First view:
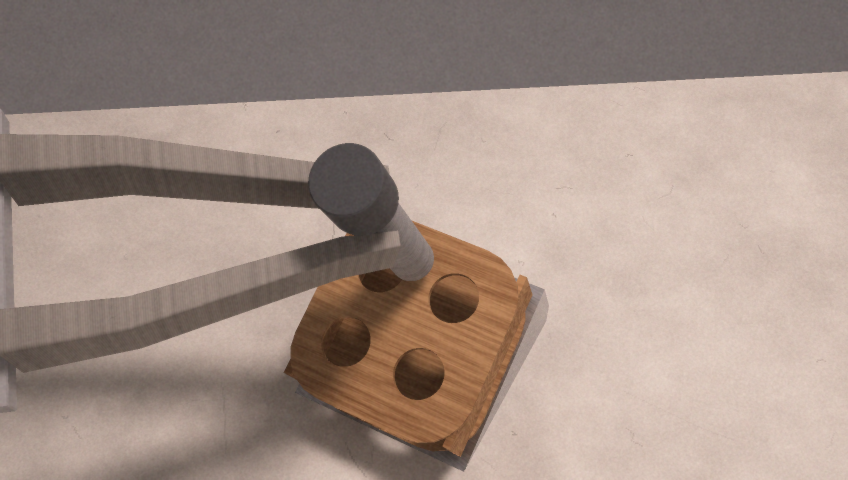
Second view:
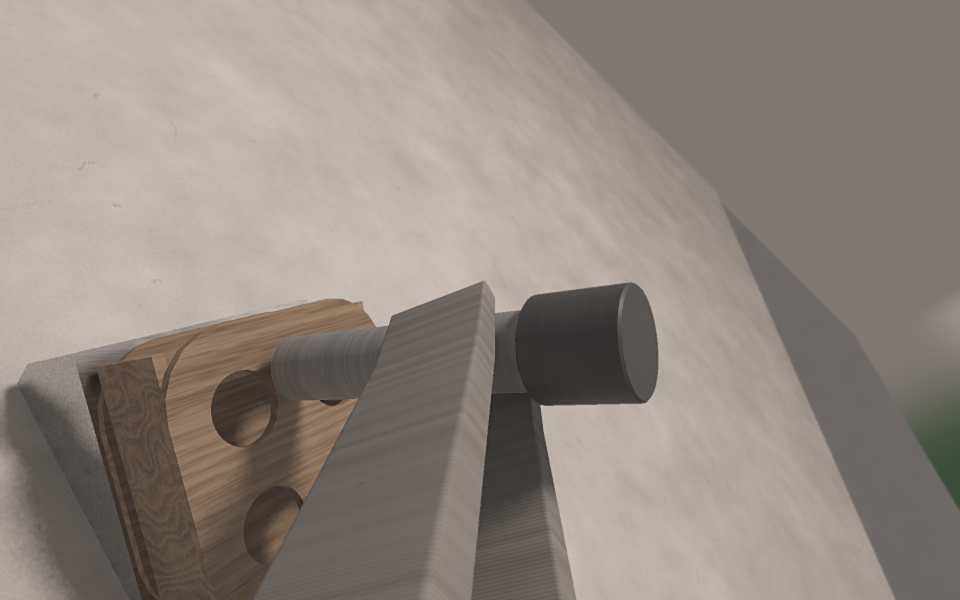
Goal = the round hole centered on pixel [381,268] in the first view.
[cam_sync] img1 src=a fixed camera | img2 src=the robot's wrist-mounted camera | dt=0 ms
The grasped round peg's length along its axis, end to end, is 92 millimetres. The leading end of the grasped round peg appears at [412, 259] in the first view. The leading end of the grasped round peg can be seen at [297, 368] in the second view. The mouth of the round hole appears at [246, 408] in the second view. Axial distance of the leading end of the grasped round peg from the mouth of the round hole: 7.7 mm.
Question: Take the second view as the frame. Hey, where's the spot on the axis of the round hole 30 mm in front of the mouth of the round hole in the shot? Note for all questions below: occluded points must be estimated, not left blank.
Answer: [327, 400]
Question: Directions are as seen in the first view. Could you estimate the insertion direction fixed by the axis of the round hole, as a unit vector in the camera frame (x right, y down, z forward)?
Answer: [0.18, 0.31, 0.94]
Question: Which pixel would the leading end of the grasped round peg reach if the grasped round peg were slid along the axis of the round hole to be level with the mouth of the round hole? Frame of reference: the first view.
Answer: [416, 265]
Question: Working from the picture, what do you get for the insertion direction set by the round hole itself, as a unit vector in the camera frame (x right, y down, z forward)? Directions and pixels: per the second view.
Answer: [-0.83, 0.15, 0.54]
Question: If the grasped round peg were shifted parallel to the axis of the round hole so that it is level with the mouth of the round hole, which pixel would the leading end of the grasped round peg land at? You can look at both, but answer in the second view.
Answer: [278, 371]
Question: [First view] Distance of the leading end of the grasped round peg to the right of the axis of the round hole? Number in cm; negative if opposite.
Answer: 1.38
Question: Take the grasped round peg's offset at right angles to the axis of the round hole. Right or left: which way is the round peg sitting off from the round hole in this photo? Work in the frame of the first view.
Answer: right
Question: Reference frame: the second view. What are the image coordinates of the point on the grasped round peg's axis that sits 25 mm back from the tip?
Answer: [368, 363]
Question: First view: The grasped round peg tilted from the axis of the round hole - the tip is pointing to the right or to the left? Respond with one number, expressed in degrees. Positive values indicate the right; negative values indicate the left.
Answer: 0
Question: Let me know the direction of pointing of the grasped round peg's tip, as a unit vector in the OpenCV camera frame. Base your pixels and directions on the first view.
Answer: [0.18, 0.26, 0.95]
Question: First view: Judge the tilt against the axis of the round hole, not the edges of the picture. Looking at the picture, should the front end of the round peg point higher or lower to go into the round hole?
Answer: lower
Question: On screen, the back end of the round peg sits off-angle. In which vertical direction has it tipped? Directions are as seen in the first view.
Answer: Down
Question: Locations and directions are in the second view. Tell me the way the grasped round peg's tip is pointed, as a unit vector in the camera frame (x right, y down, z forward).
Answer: [-0.85, 0.11, 0.52]
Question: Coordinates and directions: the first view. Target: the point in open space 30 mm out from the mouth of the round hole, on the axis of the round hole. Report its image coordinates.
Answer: [361, 244]
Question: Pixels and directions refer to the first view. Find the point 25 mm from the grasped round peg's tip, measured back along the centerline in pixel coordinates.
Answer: [397, 241]
